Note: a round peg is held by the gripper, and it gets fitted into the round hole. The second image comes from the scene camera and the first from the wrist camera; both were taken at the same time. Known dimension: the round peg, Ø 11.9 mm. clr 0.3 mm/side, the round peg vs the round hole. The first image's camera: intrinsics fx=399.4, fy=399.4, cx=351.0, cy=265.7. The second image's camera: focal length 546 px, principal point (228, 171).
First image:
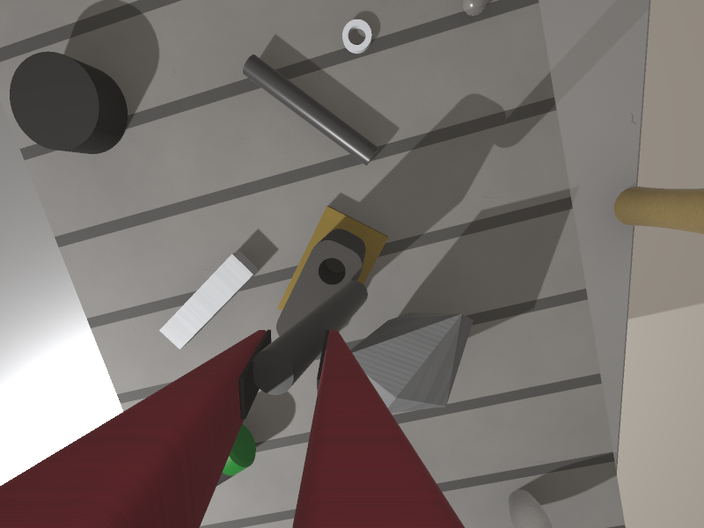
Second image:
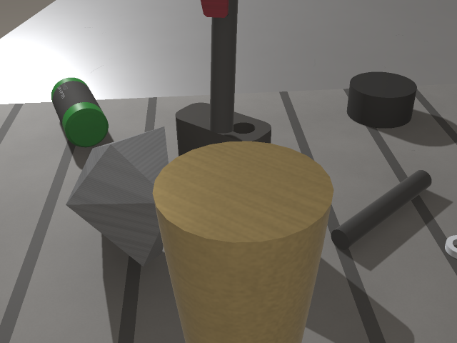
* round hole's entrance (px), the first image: (331, 271)
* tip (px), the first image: (354, 293)
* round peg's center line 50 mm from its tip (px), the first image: (316, 330)
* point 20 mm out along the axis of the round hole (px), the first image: (326, 281)
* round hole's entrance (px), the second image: (243, 128)
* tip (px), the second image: (221, 129)
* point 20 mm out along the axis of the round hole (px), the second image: (243, 92)
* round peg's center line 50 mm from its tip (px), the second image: (224, 26)
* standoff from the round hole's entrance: 4 mm
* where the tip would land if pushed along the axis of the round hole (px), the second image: (221, 136)
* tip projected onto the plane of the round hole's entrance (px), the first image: (355, 291)

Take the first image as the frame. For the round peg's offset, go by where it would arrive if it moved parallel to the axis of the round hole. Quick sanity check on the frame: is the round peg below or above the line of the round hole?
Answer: Below

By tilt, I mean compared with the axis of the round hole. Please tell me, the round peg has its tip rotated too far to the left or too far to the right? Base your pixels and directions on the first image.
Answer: Too far to the right.

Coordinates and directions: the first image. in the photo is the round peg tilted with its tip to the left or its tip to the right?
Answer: right

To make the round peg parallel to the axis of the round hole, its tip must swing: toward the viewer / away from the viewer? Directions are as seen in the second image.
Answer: away

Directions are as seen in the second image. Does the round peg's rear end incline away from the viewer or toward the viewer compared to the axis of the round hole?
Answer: away
